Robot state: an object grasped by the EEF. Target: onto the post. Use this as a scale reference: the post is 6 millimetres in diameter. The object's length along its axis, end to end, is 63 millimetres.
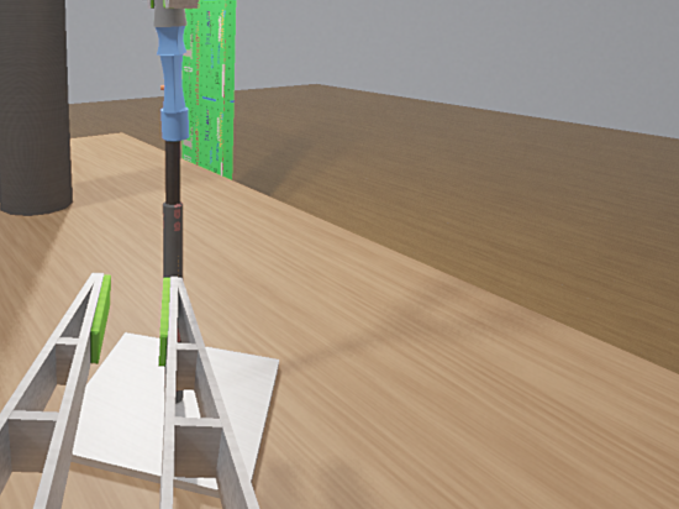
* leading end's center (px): (175, 137)
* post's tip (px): (172, 140)
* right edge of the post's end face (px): (180, 140)
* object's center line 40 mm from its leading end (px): (170, 29)
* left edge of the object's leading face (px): (162, 138)
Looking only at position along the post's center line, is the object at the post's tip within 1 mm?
yes
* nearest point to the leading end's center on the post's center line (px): (172, 137)
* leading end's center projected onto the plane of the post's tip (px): (175, 140)
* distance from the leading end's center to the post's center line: 1 mm
